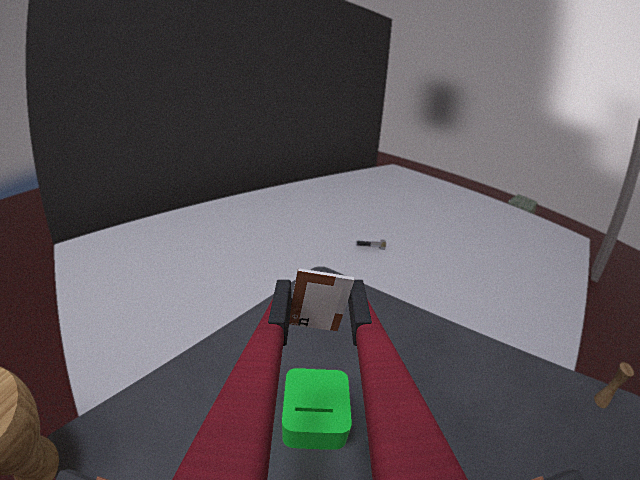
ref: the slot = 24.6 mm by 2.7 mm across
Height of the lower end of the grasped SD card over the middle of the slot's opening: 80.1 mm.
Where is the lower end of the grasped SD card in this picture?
(312, 326)

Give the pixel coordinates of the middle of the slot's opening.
(314, 409)

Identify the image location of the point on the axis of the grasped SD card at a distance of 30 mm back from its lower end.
(325, 277)

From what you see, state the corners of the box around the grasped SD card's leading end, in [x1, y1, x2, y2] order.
[287, 321, 337, 331]

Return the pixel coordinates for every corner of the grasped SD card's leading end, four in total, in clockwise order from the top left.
(287, 321), (337, 328), (337, 331), (287, 324)

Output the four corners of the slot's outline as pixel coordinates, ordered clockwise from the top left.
(295, 406), (333, 408), (333, 411), (295, 410)

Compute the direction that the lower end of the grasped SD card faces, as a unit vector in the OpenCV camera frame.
[-0.19, 0.85, 0.50]

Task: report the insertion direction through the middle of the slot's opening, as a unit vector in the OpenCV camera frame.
[-0.07, 0.88, 0.46]

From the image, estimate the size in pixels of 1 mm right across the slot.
1.5

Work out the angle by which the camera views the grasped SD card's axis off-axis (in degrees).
44.7°

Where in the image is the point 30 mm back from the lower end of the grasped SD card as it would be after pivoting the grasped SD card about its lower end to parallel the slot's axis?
(317, 274)

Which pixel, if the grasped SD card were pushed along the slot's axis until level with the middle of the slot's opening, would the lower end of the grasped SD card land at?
(305, 413)

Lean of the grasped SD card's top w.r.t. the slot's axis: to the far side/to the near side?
near side

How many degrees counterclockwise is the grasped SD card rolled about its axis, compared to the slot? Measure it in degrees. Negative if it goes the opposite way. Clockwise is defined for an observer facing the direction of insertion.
0.0

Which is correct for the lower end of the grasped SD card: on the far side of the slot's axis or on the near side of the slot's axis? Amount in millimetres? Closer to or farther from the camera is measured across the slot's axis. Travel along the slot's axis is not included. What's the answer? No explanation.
near side, 4.0 mm

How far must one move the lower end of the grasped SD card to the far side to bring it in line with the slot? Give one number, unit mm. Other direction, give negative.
+4.0

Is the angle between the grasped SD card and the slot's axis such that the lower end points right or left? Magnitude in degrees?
left, 6.9°

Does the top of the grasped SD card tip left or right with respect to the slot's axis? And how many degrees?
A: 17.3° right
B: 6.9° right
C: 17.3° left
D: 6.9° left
B
